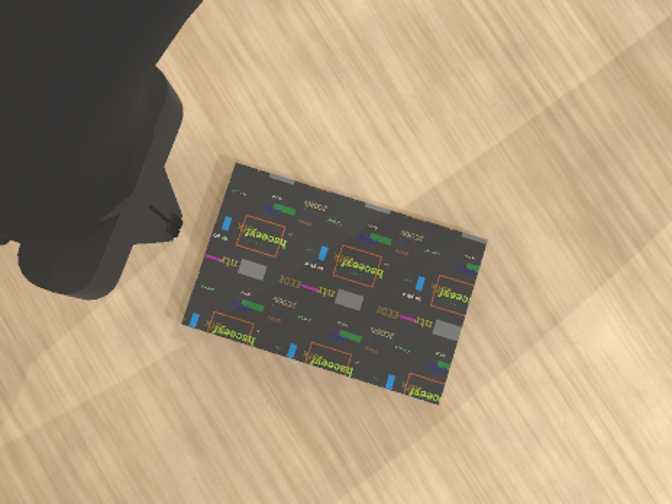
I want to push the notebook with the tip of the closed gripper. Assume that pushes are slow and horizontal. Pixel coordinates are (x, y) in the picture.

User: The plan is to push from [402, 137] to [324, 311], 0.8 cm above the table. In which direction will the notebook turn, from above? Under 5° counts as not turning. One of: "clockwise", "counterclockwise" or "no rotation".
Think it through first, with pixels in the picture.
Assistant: In the picture, it goes mostly down.
The center of mass is at [335, 282].
The push's line passes through the center of mass.
Pushing down, through the center of mass, slides it with almost no turn.
Answer: no rotation
